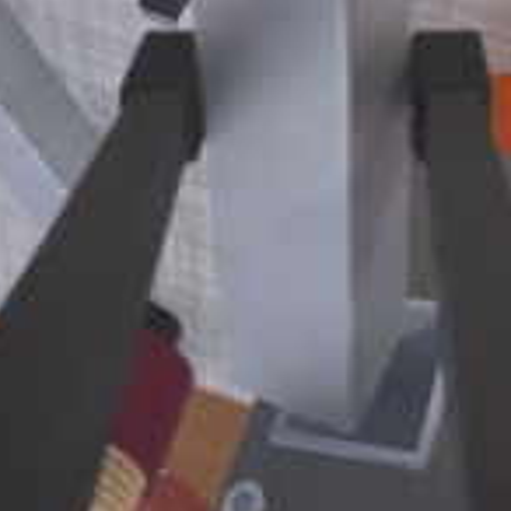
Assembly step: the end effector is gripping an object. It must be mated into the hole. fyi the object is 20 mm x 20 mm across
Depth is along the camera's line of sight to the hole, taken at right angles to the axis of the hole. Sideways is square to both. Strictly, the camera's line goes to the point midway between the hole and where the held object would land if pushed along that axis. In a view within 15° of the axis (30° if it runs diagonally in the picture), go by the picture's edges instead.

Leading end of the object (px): (319, 350)
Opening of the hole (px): (368, 369)
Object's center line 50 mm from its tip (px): (310, 90)
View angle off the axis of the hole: 34.7°
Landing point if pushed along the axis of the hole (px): (326, 364)
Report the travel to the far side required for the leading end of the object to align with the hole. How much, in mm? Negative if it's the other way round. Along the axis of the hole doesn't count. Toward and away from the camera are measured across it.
-4.4
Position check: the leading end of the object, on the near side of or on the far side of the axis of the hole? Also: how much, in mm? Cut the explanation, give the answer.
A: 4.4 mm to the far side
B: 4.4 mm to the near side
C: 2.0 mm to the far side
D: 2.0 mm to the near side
A
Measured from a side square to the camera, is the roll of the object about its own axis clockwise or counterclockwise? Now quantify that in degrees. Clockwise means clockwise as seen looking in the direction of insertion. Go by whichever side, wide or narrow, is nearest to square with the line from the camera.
Clockwise, 27.5°
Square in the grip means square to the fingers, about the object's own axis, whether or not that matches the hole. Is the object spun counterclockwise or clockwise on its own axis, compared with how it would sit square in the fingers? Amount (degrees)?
Clockwise, 23.2°
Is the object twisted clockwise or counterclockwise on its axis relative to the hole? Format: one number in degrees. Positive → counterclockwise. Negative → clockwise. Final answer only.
-5.4
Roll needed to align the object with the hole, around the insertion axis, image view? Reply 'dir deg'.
ccw 5.4
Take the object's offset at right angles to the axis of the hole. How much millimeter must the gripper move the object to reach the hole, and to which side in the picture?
5.0 mm to the right
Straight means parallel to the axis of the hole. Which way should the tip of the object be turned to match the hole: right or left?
Right
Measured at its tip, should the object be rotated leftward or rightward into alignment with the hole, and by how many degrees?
Rightward, 15.4°
